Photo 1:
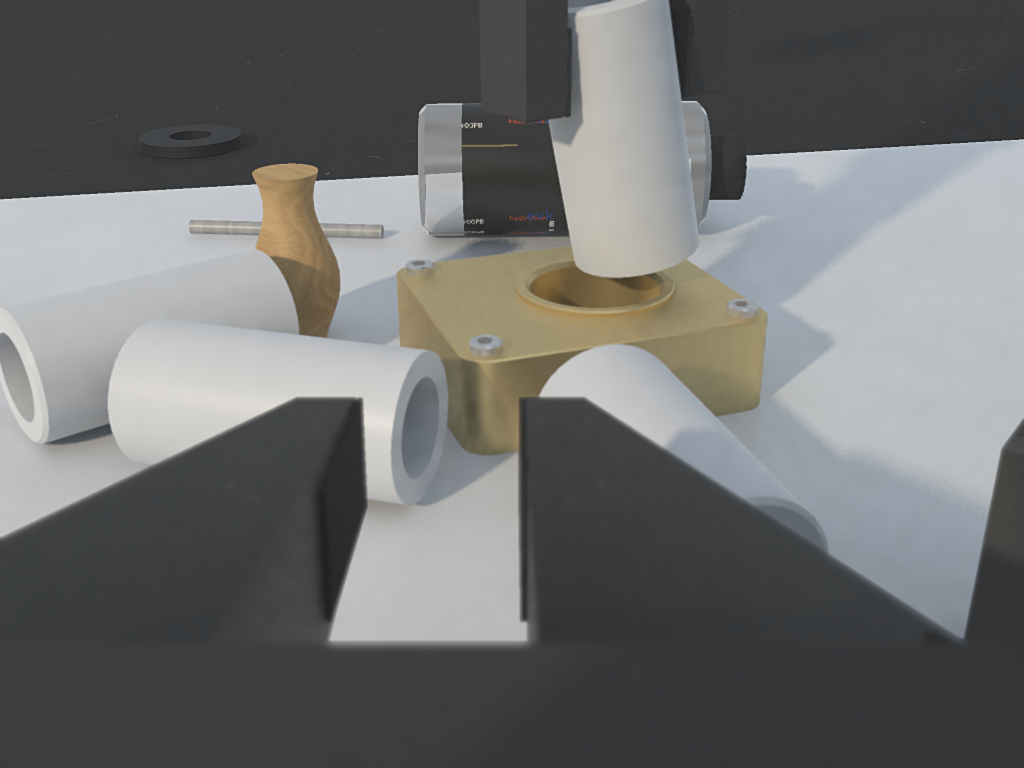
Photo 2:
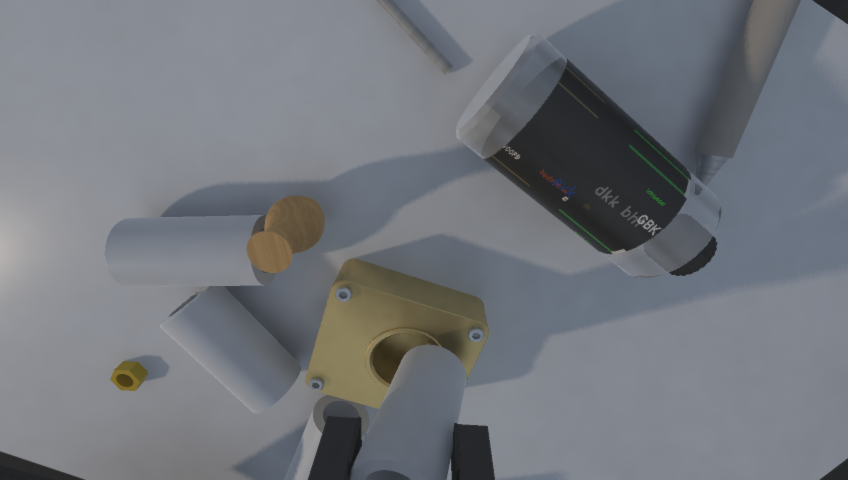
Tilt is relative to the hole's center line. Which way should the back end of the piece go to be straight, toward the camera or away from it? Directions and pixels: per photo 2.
Away from the camera, by 3°.
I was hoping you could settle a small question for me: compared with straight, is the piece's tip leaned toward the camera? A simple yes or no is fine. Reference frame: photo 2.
No
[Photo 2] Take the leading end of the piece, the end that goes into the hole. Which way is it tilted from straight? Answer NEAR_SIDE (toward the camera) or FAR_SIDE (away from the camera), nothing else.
FAR_SIDE
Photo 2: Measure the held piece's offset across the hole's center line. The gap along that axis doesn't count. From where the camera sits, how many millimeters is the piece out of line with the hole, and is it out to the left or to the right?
11.7 mm, to the right
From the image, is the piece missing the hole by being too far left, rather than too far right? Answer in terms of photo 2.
No
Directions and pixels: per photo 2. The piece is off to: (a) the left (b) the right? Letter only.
b
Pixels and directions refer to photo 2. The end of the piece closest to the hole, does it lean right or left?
It leans right.
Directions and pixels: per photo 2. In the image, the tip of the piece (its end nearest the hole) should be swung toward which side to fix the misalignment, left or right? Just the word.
left
